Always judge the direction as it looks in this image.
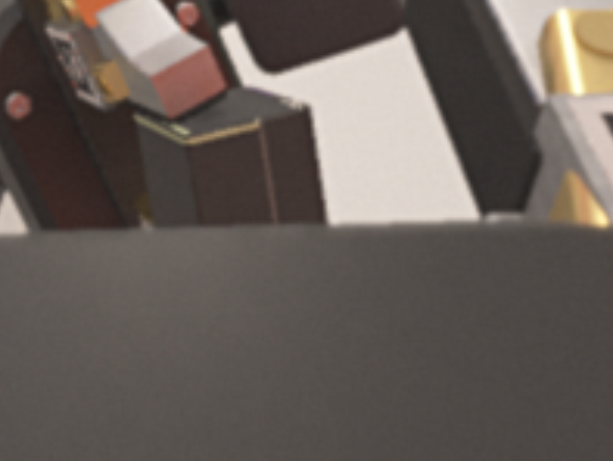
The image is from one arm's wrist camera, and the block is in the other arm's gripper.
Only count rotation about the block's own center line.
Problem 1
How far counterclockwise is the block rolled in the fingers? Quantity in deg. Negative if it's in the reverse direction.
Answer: -16
